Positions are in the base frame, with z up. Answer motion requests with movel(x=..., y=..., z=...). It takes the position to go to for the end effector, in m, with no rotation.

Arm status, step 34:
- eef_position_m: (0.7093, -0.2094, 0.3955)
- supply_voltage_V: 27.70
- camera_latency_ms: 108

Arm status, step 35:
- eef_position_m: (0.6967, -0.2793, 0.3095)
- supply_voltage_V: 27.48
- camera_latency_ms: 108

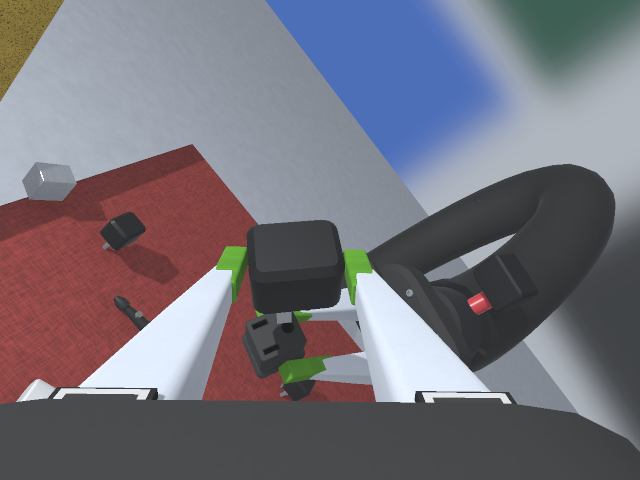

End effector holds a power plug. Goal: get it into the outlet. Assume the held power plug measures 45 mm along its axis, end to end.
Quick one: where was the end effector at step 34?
(0.7093, -0.2094, 0.3955)
